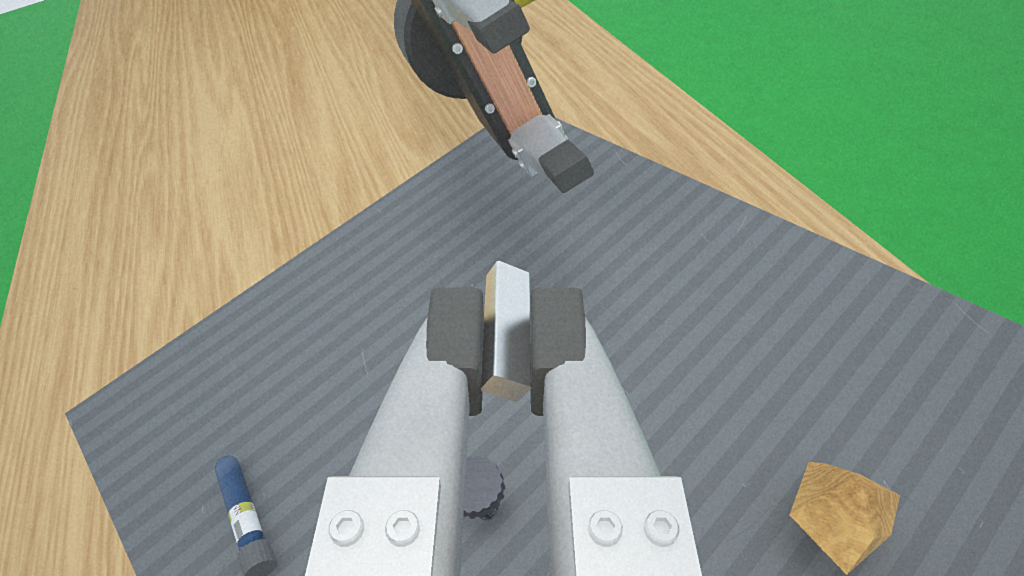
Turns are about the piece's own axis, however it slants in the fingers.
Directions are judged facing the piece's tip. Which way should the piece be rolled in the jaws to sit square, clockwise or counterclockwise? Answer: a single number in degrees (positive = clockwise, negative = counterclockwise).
29
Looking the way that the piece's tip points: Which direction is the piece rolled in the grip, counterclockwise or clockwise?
Clockwise
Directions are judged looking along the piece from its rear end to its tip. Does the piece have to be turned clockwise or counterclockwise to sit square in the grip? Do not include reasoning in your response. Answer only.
Counterclockwise
